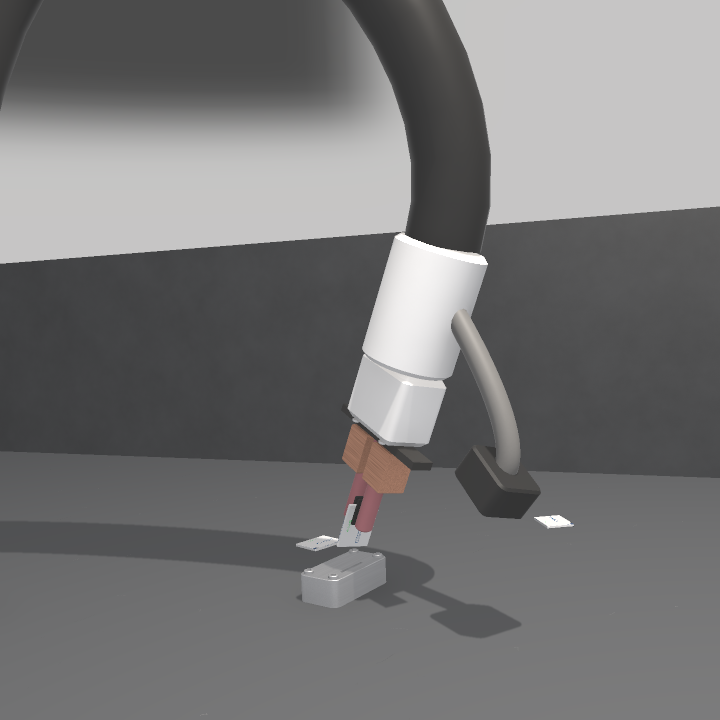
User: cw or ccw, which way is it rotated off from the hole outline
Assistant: cw
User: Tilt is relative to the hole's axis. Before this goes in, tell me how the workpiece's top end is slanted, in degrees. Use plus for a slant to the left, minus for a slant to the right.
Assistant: -17.8°
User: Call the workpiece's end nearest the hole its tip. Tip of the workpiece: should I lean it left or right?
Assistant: Right.
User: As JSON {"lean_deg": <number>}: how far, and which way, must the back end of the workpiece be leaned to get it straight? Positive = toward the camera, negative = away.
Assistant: {"lean_deg": -11.7}
